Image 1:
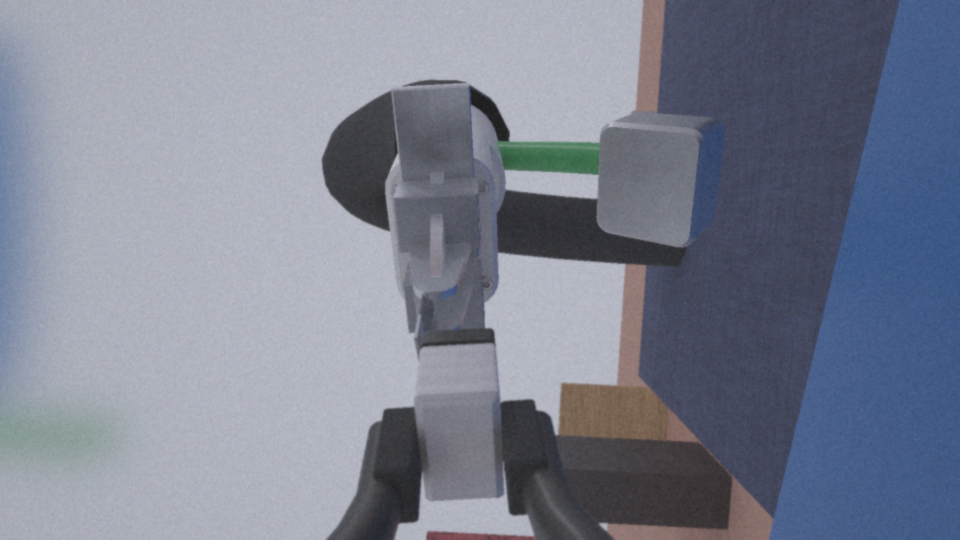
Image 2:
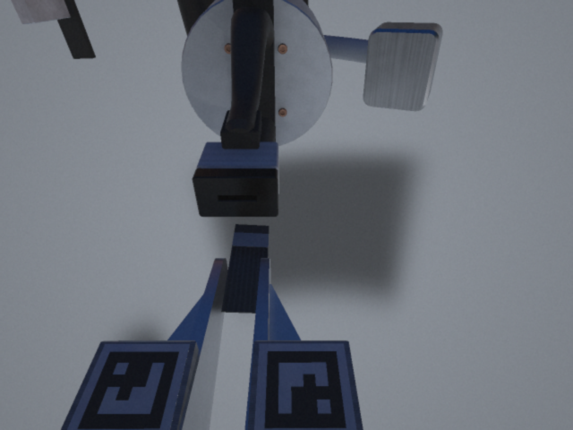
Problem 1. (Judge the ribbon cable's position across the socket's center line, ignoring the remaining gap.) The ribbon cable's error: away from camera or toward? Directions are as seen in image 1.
Toward the camera.
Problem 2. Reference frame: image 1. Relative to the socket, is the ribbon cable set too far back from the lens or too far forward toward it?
Too far forward toward the lens, 3.1 mm.
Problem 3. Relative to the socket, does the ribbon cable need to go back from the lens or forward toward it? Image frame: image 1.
Back from the lens, 3.1 mm.
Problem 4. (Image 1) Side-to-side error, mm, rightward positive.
-9.6 mm
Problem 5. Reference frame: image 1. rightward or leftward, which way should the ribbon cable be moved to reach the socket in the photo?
rightward
